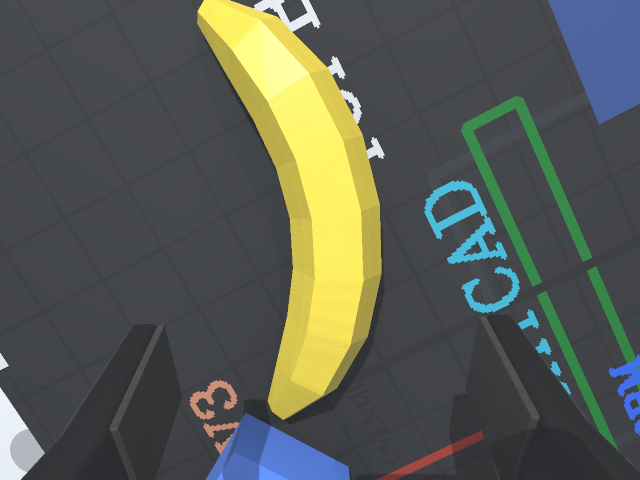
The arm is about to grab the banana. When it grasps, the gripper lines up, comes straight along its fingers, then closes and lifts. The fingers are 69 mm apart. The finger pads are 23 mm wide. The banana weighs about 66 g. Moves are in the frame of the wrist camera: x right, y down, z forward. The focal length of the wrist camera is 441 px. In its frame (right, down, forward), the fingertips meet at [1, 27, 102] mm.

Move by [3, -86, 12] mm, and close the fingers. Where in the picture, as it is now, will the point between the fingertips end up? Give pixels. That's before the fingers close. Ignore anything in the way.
[333, 15]

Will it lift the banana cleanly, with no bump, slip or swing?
No.

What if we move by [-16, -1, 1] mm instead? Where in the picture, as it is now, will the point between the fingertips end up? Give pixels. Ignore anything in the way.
[253, 350]

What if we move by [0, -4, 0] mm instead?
[322, 340]

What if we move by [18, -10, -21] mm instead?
[423, 334]
